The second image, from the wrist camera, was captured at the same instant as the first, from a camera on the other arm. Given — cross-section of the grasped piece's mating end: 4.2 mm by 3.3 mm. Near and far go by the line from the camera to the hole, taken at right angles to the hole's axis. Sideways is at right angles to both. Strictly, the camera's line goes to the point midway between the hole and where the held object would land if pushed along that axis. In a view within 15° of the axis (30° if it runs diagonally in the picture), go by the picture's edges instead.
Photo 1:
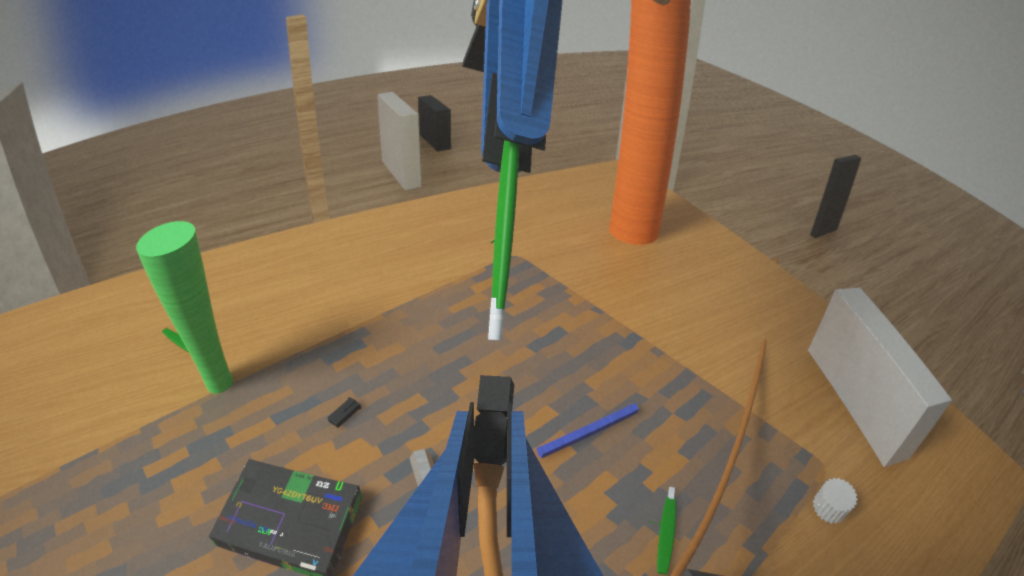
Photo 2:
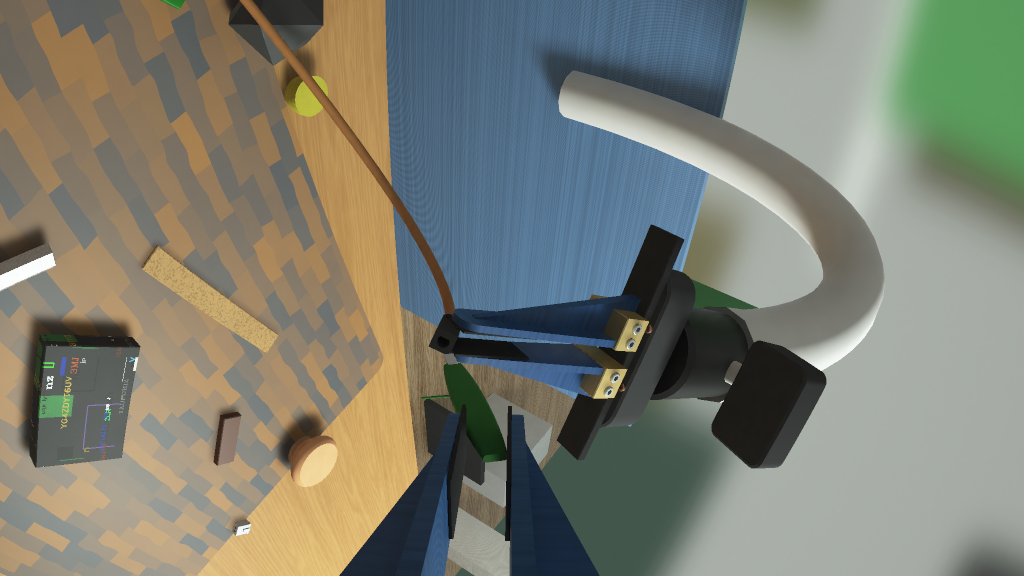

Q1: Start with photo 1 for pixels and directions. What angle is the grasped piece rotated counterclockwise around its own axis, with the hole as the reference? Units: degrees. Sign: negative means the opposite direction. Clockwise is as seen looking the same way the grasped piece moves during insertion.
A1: 25.9
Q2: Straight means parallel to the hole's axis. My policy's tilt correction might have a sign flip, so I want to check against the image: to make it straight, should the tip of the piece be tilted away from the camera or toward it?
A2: The tip should be tilted toward the camera.
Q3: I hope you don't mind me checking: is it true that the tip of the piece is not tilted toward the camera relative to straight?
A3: Yes
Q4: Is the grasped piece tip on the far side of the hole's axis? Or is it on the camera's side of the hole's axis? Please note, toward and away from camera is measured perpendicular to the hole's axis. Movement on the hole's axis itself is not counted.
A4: camera's side
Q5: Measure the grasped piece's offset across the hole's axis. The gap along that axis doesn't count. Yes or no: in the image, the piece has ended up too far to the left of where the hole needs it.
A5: Yes
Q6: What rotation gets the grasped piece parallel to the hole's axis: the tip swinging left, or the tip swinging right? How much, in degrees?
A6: left, 1.5°
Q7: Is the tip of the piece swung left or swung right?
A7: It's swung right.
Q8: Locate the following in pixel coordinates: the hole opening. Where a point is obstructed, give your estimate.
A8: (497, 380)
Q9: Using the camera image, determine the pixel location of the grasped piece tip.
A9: (495, 340)
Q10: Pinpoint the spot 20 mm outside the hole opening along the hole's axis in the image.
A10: (504, 313)
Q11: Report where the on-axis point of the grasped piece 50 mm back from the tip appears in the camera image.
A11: (509, 169)
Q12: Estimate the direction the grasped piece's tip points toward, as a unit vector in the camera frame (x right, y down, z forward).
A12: [-0.07, 0.99, -0.14]
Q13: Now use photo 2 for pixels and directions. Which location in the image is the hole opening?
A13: (443, 341)
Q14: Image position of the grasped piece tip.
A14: (448, 356)
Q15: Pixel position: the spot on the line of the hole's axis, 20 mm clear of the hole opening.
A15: (437, 357)
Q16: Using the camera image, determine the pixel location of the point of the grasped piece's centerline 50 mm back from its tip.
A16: (480, 425)
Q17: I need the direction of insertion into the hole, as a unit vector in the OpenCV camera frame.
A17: [-0.02, -0.17, 0.98]
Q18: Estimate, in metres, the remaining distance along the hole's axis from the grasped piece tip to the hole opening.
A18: 0.0105 m
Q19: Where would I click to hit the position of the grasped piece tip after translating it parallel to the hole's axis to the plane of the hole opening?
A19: (450, 348)
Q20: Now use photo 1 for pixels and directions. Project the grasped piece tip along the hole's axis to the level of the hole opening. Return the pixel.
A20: (491, 376)
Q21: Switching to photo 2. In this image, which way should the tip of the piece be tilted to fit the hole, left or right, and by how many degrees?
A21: Right, 16.5 degrees
